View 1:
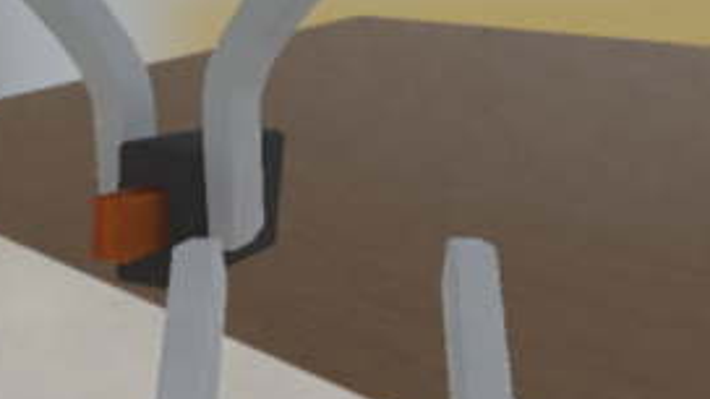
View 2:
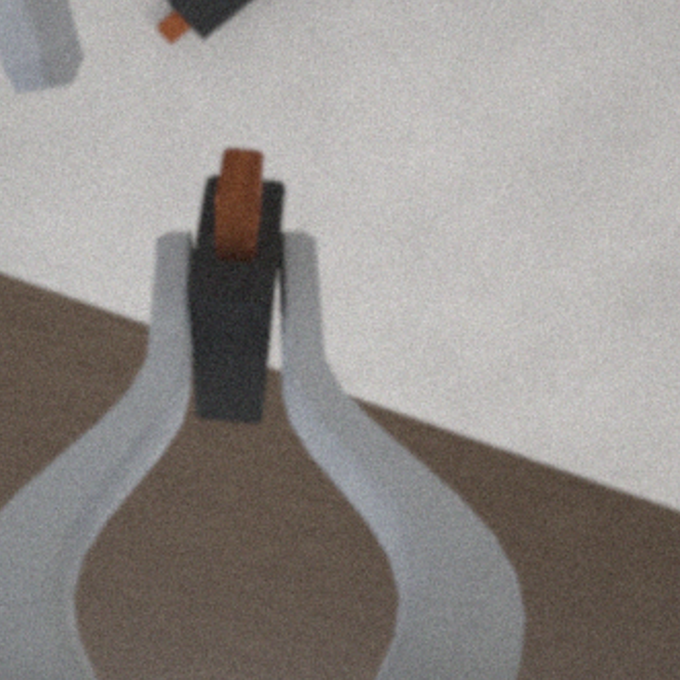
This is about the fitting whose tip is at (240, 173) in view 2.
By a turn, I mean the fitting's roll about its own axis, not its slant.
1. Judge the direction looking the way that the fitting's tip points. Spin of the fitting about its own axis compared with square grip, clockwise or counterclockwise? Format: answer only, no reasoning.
Counterclockwise
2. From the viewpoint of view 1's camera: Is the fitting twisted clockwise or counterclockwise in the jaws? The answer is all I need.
Clockwise
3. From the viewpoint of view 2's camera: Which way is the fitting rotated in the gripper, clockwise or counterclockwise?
Clockwise
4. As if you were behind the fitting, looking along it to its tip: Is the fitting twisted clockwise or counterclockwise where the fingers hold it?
Counterclockwise
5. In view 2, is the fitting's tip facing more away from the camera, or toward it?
Toward
